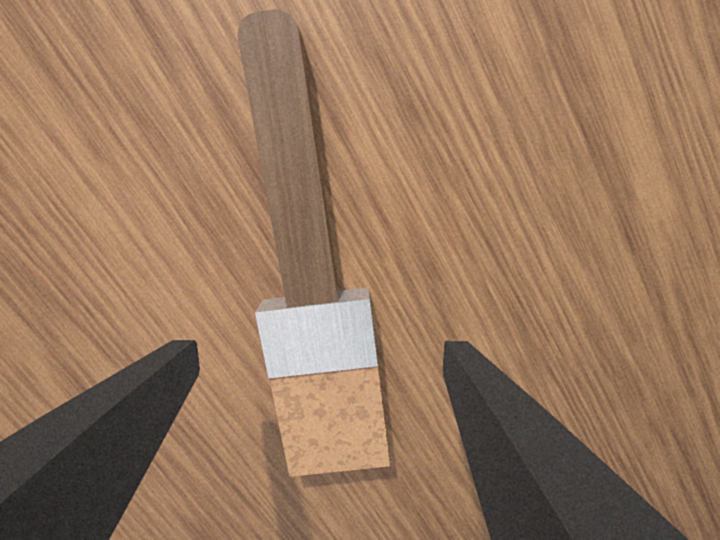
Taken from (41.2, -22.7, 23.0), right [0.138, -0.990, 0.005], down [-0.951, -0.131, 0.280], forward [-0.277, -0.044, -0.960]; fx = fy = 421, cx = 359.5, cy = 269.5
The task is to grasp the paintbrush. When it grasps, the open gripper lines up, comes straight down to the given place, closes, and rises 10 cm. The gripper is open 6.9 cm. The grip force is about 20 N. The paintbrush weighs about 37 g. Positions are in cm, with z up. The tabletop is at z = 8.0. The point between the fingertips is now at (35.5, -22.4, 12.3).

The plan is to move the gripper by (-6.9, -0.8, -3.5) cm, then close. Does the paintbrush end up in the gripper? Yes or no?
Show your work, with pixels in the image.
Open fingertips: (244, 469) and (413, 469)
Their height above the table: 0.8 cm
Way in: clear.
The fingers overlap it by 0.4 cm from their tips.
Width at the pads: 3.9 cm
Once gripped, the pads press on it head-on.
Weight: about 37 g
Center of mass: (315, 306), 6.8 cm horizontally from the middle of where it's gripped
The pads can hold that.
Answer: Yes

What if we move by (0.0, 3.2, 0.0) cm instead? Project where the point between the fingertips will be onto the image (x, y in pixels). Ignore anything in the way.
(205, 341)

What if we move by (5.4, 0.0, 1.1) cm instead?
(344, 162)
